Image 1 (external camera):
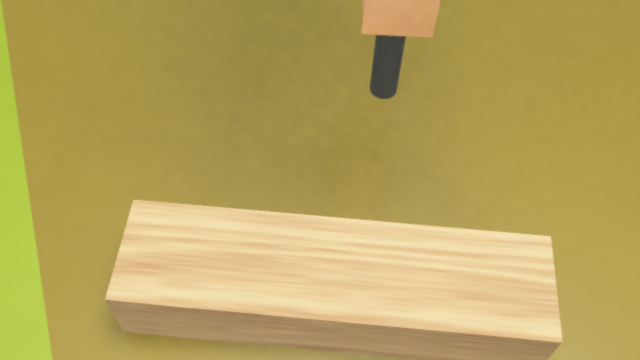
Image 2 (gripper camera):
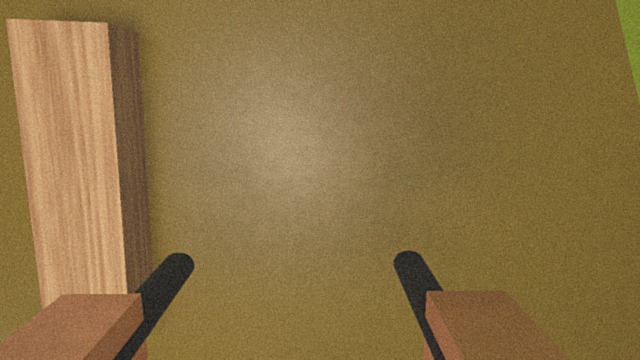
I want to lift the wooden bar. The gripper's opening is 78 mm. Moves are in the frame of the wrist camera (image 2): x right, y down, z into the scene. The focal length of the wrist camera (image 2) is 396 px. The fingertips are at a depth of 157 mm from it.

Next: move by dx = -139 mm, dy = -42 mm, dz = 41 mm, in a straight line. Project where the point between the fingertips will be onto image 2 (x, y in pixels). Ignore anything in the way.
(21, 160)

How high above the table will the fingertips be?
14 mm

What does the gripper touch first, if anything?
The wooden bar
